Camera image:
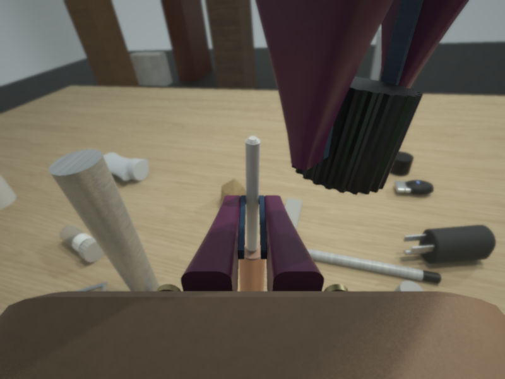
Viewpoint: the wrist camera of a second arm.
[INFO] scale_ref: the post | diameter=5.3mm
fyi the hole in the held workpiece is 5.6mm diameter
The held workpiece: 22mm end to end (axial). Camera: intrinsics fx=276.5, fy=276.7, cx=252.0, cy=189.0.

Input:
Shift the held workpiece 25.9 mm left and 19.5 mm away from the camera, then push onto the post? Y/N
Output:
No. Tilt the held workpiece's back end 6° left and 8° toward the camera, pivoting on its leading end. Then make that move, and guide it straight on.
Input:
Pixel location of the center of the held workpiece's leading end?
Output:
[336, 170]
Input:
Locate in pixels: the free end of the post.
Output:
[252, 137]
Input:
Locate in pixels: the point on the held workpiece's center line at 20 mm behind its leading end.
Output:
[360, 94]
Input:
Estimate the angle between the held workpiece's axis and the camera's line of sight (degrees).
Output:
67°
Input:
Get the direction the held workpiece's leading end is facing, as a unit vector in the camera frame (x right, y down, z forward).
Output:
[-0.13, 0.86, 0.50]
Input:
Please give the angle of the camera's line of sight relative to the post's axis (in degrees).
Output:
63°
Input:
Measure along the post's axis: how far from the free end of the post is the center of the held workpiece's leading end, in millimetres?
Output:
2.3 mm
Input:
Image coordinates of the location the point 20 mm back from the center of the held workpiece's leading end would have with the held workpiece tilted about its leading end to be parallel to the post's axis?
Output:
[353, 96]
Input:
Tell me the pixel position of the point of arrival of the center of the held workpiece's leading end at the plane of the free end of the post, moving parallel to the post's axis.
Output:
[334, 177]
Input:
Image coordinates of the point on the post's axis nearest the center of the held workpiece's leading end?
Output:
[252, 131]
